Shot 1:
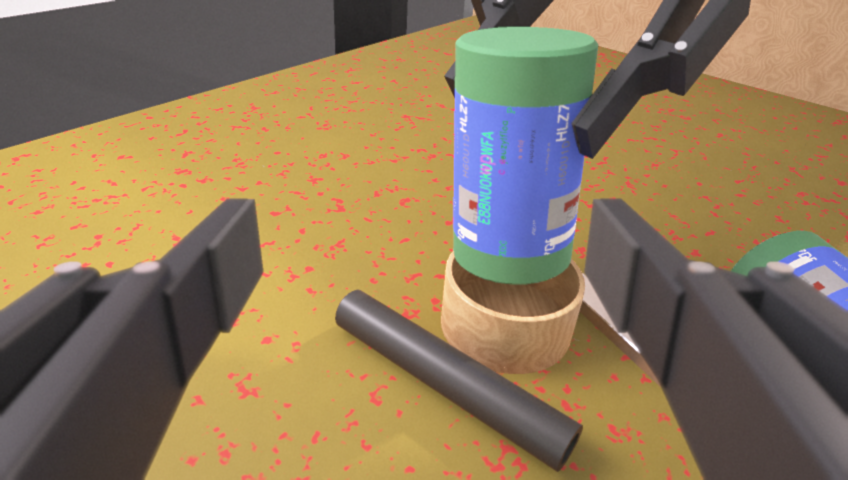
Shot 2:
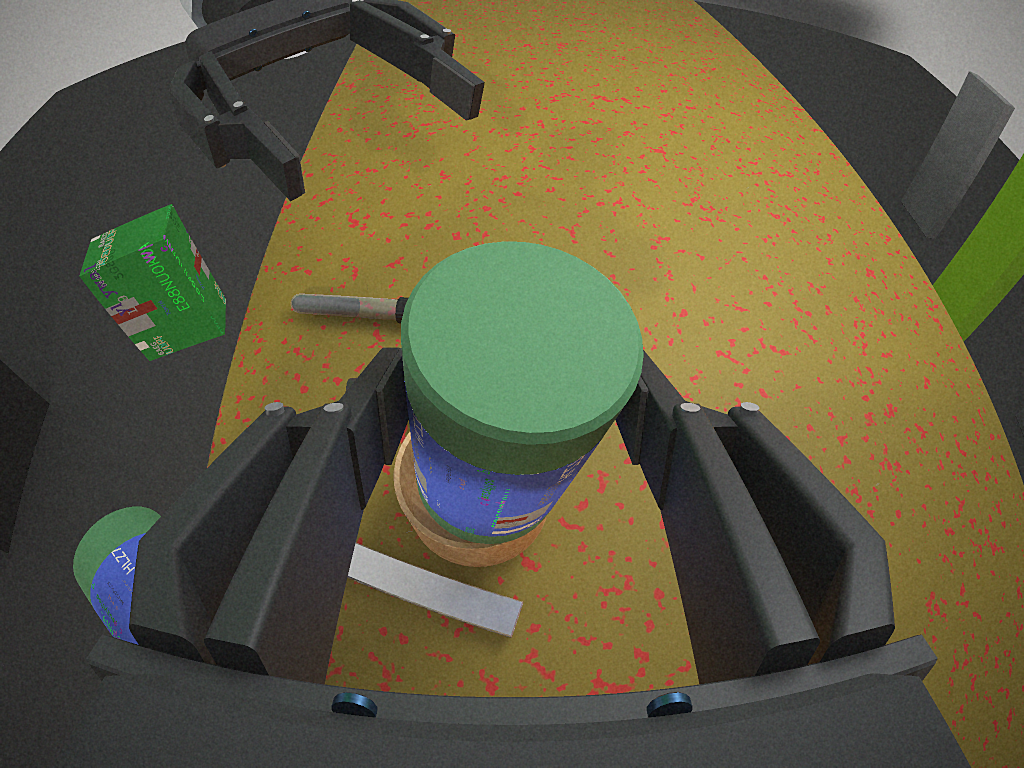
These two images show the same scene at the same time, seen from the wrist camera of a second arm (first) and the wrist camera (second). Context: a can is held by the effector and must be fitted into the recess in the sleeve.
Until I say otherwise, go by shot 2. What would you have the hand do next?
Tilt the can's rear end 7 deg left and 3 deg farther from the camera, pivoting on its leading end. Move the can 6.2 mm left and 5.8 mm farther from the camera. Then guide it straight in.
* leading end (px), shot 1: [511, 254]
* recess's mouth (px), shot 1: [515, 272]
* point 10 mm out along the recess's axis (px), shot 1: [517, 258]
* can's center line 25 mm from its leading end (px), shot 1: [514, 213]
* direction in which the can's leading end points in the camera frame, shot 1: [0.01, 0.87, 0.49]
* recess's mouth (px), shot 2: [473, 470]
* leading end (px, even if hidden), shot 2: [487, 475]
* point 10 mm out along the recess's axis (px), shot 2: [471, 462]
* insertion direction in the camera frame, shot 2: [0.00, 0.52, 0.85]
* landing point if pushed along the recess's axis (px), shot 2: [488, 480]
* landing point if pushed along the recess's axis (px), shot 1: [509, 263]
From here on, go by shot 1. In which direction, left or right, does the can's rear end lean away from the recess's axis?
left
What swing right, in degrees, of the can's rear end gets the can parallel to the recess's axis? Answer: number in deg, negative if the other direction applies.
5
